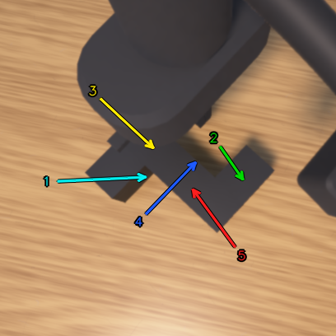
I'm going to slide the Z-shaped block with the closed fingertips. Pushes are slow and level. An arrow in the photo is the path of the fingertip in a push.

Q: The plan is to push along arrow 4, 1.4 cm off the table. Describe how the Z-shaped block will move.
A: It slides along with almost no turn.
